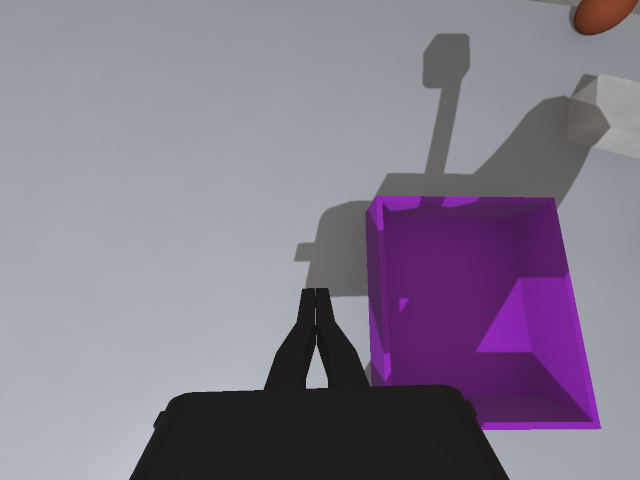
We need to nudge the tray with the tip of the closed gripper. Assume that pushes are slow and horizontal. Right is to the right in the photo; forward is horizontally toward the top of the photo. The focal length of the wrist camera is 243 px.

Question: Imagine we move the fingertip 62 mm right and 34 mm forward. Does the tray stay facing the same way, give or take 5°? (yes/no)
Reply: no
